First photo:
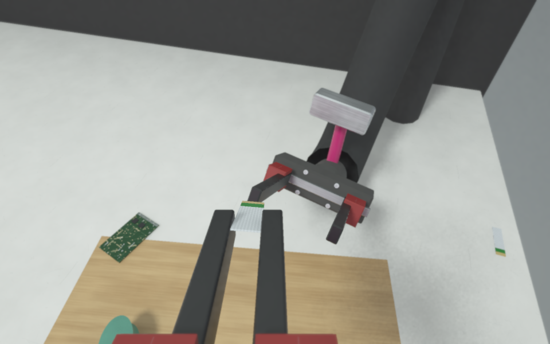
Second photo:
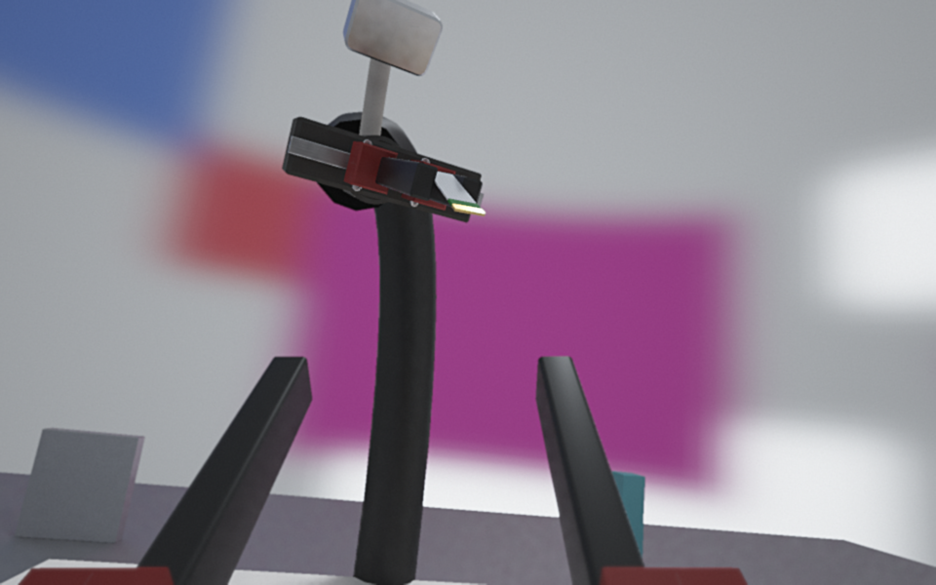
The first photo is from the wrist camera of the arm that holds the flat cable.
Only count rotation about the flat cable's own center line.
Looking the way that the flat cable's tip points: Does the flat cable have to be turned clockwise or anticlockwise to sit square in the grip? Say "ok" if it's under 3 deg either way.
Anticlockwise
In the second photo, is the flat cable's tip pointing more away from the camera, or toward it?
Toward
